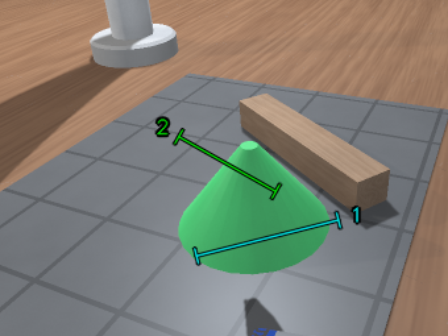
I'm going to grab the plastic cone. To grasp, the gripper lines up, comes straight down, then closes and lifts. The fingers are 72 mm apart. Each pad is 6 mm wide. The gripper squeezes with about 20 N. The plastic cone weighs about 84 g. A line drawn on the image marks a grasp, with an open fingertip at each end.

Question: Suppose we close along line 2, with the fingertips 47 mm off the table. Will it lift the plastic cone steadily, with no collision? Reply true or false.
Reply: false
